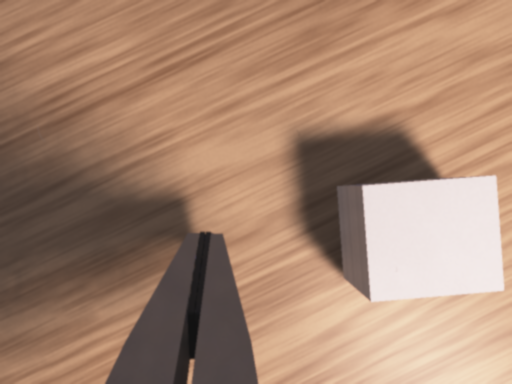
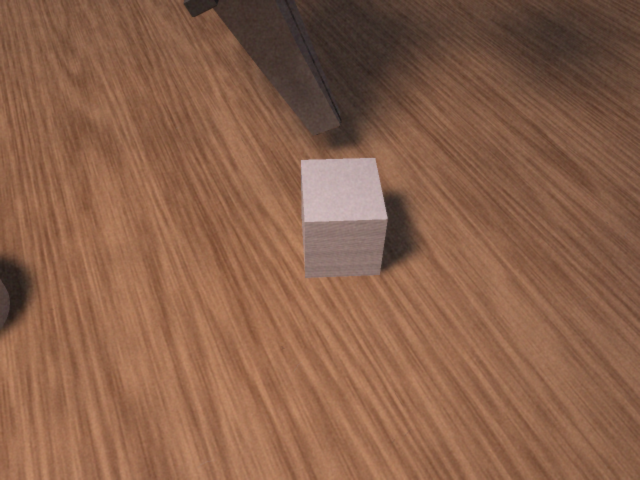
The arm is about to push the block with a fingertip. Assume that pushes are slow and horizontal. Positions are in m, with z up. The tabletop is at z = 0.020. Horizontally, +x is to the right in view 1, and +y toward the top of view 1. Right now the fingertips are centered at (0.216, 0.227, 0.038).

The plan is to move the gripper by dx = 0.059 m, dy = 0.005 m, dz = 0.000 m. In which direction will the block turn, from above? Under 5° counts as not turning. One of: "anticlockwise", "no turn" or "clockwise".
no turn

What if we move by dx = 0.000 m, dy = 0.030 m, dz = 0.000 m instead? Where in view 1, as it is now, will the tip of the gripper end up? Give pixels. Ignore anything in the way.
(206, 151)

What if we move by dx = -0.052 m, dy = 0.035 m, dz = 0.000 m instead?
(31, 135)
